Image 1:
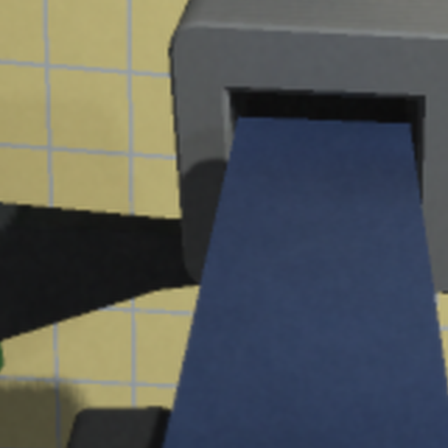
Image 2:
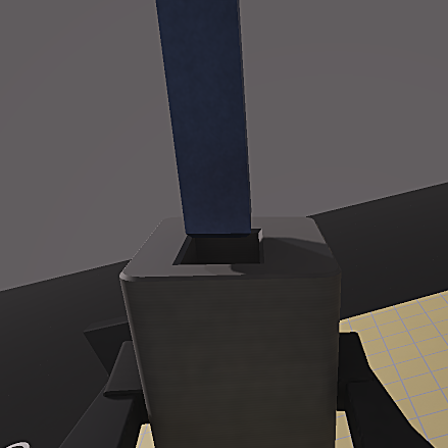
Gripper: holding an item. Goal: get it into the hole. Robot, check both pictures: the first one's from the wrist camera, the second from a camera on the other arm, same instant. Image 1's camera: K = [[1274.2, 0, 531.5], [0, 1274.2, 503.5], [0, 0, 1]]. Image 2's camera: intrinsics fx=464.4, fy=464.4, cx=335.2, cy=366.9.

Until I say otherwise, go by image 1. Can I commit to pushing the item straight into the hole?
Yes. It's lined up and straight, so slide it straight in.
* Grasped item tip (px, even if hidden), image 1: [325, 159]
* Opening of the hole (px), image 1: [325, 148]
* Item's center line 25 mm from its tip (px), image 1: [323, 216]
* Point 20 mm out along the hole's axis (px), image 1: [324, 191]
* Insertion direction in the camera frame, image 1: [-0.12, -0.55, 0.83]
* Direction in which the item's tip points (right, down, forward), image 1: [-0.12, -0.55, 0.83]
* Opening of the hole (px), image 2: [223, 244]
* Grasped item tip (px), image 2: [222, 224]
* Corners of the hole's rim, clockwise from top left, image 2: [193, 229], [258, 229], [259, 262], [177, 263]
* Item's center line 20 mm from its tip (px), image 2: [213, 125]
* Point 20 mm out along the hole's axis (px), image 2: [214, 149]
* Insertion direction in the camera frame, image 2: [-0.03, 0.87, 0.49]
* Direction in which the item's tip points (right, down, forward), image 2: [-0.03, 0.87, 0.49]
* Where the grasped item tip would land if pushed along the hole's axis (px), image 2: [224, 244]
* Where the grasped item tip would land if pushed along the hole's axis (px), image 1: [325, 150]
